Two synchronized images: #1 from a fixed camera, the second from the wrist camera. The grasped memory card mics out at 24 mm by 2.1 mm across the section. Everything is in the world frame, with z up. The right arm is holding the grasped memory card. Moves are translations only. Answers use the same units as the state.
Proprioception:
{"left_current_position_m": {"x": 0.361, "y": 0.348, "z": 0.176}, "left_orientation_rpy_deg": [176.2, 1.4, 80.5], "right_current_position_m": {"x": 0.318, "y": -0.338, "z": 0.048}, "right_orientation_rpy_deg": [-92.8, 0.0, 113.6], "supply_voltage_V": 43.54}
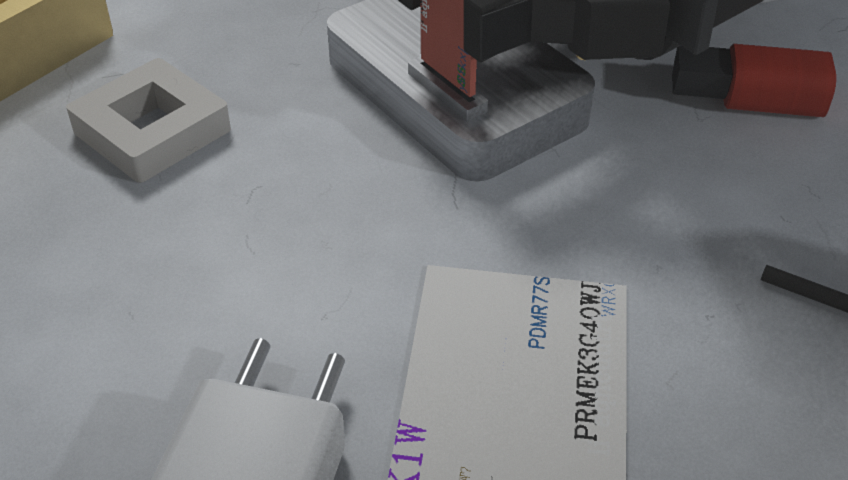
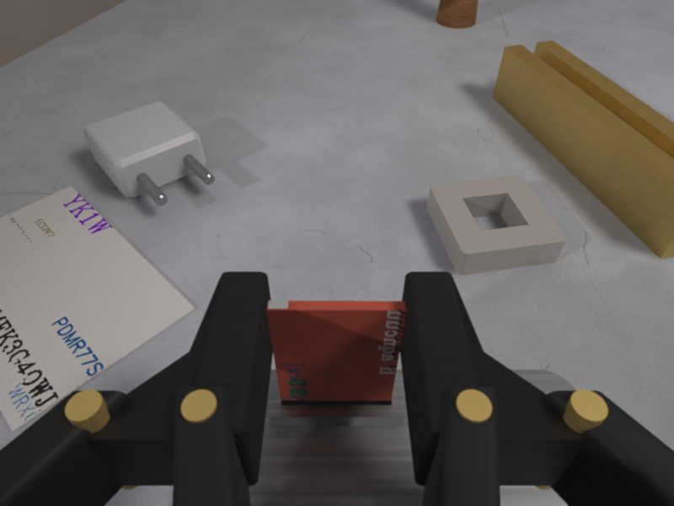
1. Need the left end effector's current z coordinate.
0.176

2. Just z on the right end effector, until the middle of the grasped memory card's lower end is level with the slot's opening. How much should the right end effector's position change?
{"x": 0.000, "y": 0.000, "z": -0.002}
